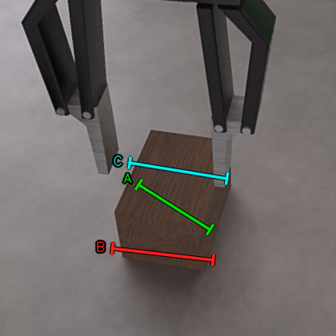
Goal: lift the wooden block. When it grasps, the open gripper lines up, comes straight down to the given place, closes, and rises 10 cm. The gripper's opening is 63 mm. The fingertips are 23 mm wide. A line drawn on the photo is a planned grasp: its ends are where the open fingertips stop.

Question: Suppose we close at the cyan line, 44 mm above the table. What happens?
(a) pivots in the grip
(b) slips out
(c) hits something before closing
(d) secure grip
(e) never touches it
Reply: e
